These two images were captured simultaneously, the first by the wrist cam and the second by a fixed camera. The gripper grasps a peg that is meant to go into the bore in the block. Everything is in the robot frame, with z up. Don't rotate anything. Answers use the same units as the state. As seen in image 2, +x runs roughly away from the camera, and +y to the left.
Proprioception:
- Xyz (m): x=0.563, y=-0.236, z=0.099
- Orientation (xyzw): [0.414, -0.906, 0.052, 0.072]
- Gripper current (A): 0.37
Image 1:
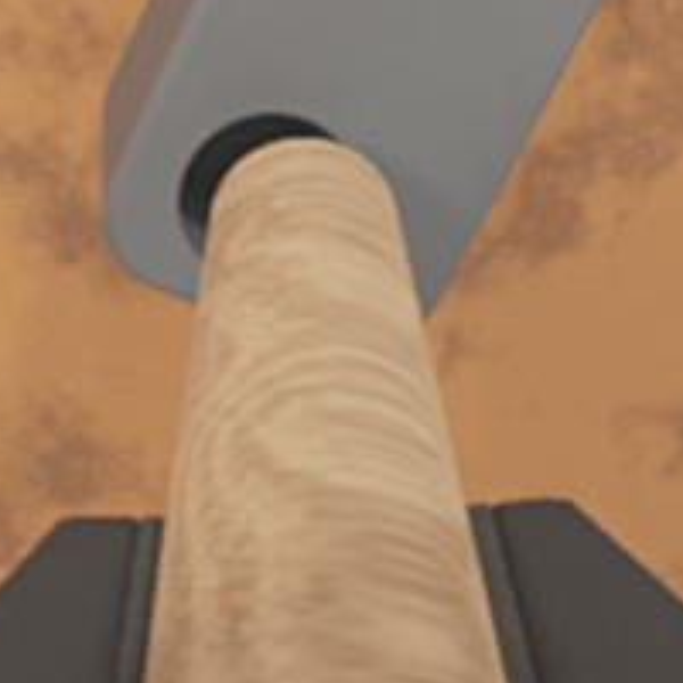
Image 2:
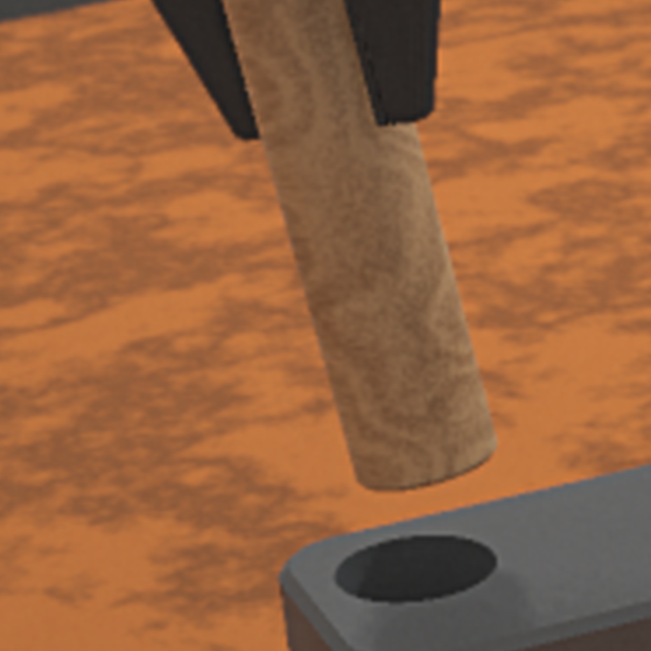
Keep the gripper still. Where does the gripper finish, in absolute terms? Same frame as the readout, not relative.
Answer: x=0.563, y=-0.236, z=0.099
